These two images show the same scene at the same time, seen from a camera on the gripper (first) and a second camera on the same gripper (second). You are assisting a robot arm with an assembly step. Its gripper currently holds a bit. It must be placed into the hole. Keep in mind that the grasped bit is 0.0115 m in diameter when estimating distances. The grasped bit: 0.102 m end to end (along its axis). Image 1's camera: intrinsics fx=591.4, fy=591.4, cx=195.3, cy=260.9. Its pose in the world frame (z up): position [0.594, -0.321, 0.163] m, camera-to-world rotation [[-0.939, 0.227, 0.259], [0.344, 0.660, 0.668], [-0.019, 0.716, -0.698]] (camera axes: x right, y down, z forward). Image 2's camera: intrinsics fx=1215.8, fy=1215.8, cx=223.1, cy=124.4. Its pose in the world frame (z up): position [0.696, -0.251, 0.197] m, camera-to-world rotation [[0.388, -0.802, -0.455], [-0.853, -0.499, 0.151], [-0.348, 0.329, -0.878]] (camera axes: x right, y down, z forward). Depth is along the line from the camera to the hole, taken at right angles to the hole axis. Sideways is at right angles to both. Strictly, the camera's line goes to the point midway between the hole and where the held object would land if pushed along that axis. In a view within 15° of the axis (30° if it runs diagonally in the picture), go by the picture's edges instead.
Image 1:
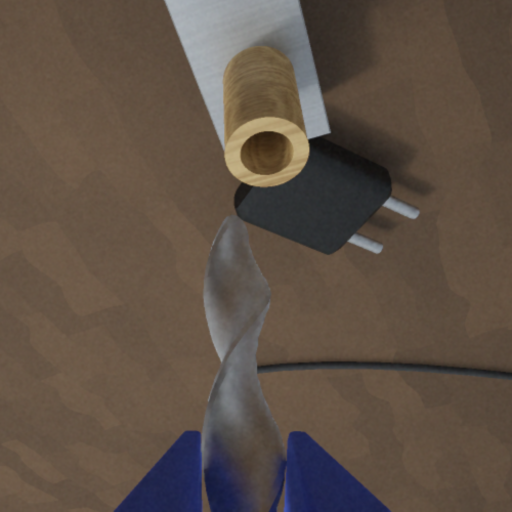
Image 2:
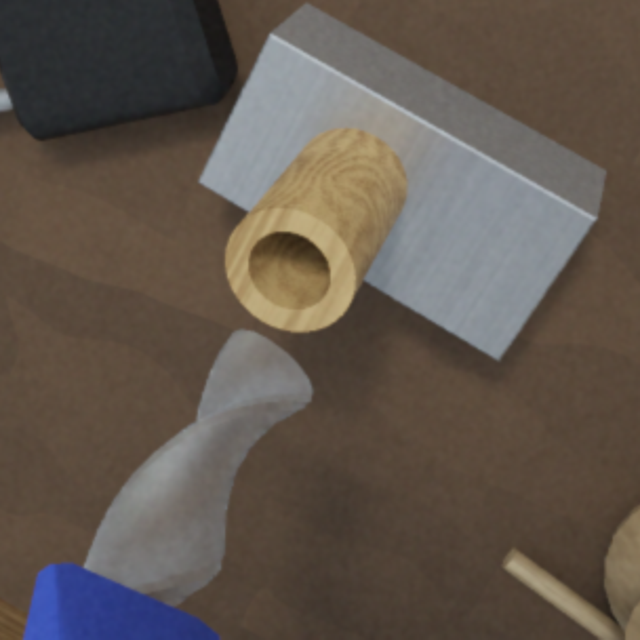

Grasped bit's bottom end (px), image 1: (234, 237)
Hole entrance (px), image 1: (266, 153)
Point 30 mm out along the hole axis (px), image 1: (277, 247)
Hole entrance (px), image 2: (289, 270)
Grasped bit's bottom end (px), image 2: (272, 365)
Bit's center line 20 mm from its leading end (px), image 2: (208, 467)
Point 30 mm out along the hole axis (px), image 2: (211, 383)
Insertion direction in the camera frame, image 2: [0.35, -0.33, 0.88]
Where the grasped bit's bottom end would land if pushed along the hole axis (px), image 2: (342, 253)
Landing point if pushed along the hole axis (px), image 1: (231, 144)

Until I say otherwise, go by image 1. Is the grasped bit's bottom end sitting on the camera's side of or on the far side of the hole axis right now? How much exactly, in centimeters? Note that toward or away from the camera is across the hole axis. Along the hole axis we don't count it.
0.34 cm to the camera's side

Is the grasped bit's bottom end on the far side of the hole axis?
No

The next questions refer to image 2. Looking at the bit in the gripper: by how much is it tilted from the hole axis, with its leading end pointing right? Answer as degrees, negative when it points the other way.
0
